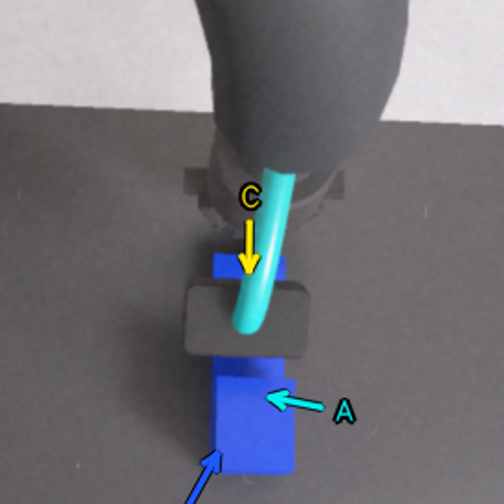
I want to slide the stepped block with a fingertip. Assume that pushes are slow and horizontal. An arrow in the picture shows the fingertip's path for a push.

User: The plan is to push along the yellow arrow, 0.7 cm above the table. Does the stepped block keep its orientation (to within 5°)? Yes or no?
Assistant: Yes
